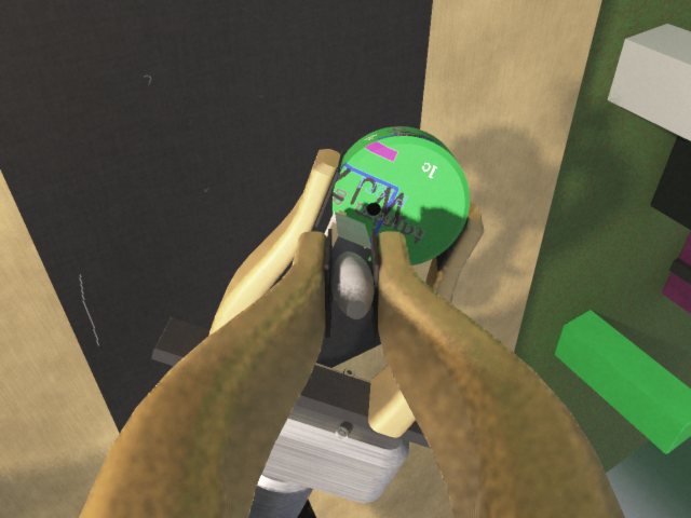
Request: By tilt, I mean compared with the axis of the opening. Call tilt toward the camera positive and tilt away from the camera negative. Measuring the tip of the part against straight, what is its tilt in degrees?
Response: -3.5°
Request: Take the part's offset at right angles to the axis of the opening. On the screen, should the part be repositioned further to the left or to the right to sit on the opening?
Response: It should be repositioned further to the right.
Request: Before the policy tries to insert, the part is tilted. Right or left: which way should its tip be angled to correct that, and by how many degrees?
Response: Right, 3.9 degrees
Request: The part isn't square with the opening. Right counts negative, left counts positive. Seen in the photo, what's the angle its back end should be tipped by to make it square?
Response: 3.9°
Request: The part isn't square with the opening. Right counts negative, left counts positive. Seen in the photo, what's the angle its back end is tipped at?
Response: -3.9°
